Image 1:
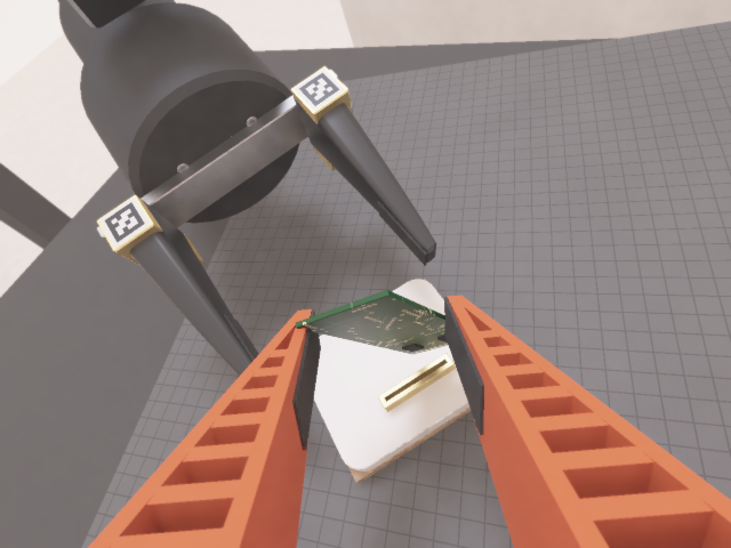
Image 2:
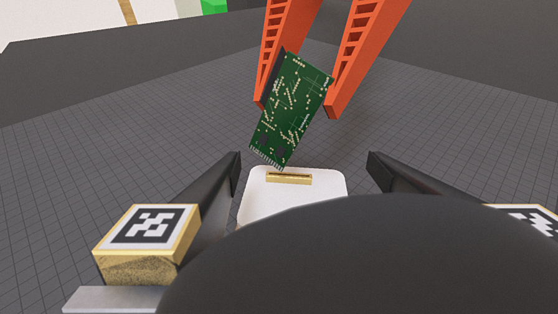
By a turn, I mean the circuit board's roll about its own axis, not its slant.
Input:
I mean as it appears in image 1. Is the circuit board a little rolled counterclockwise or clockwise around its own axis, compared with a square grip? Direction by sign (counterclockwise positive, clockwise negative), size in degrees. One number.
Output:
4

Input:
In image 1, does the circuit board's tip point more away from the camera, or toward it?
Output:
Away
